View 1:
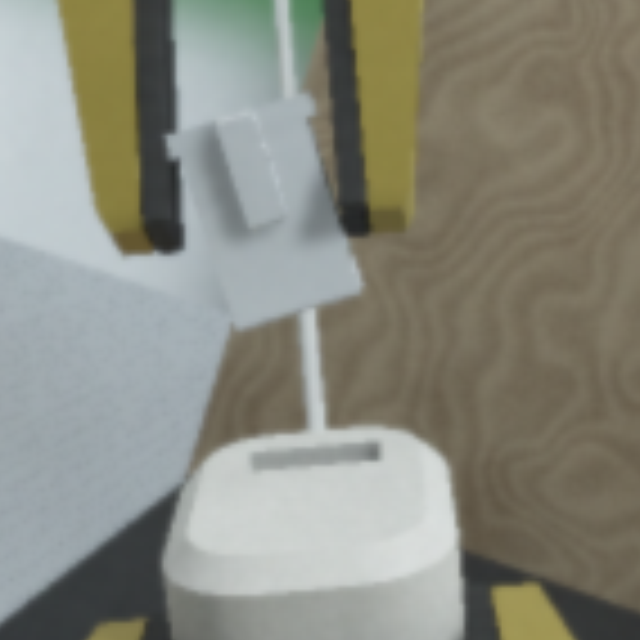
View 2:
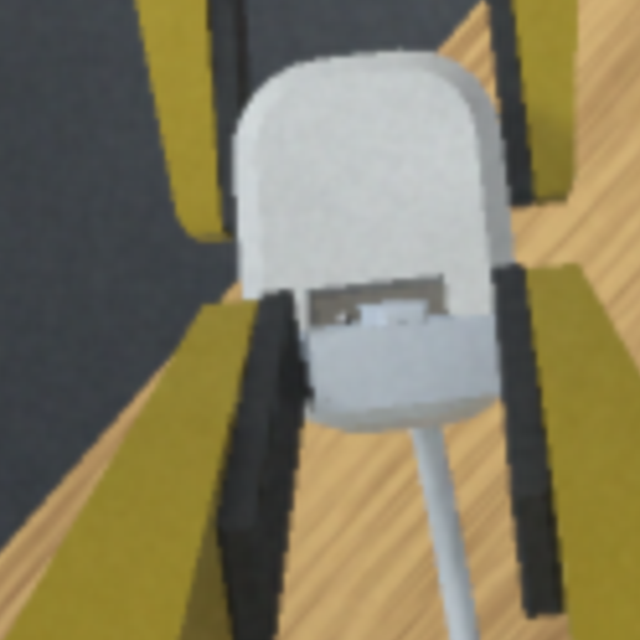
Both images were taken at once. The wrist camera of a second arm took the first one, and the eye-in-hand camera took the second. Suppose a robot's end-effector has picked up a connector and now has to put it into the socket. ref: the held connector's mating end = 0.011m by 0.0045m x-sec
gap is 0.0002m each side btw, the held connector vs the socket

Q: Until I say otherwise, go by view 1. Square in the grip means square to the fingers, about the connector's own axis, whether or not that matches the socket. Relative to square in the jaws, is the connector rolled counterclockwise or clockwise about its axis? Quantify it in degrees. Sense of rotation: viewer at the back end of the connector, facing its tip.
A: 1° clockwise
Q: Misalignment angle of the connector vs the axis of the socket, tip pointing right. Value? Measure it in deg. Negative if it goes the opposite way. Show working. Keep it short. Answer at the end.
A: Tip at [300, 309]
10 mm back along its center line: [264, 198]
If it were straight, that would be at [289, 195]
The difference has a component of 24.4 px left
At about 11.91 px/mm, that's 24.4 / 11.91 = 2.0 mm
Its back end leans asin(2.0 / 10) = 12° that way, so its tip points right
So: 12
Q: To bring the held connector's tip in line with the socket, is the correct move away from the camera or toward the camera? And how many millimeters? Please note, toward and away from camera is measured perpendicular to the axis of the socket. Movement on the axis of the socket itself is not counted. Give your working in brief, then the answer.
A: Tip at [300, 309], socket at [314, 456]
Gap along the axis ≈ 11.9 mm
Pushed straight in, it lands at [314, 440]
Its miss has a component of 15.8 px away from the camera
Scale that way ≈ 3.98 px/mm
Offset = 15.8 / 3.98 = 4.0 mm
So: 4.0 mm toward
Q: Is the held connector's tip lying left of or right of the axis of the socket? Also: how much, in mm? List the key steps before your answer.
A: Tip at [300, 309], socket at [314, 456]
Gap along the axis ≈ 11.9 mm
Pushed straight in, it lands at [314, 440]
Its miss has a component of 1.8 px right
Scale that way ≈ 11.68 px/mm
Offset = 1.8 / 11.68 = 0.2 mm
So: 0.2 mm right
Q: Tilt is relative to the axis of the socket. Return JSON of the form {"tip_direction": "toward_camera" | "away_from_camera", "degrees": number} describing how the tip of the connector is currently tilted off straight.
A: {"tip_direction": "toward_camera", "degrees": 8}
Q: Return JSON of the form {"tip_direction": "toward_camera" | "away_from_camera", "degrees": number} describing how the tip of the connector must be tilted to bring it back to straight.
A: {"tip_direction": "away_from_camera", "degrees": 8}
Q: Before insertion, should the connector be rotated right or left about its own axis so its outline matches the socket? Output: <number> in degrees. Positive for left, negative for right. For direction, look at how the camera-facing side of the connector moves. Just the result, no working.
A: 0
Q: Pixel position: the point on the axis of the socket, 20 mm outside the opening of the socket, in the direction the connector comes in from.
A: [290, 227]
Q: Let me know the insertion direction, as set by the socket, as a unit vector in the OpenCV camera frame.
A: [0.08, 0.97, 0.23]
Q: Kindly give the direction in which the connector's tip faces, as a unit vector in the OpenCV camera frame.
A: [0.30, 0.95, 0.11]
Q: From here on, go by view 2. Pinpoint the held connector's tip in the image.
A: [370, 353]
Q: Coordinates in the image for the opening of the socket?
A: [377, 312]
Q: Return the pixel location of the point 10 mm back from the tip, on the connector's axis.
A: [391, 358]
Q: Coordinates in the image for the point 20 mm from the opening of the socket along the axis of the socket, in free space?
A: [354, 287]
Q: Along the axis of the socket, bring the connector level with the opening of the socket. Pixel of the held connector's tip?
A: [382, 363]
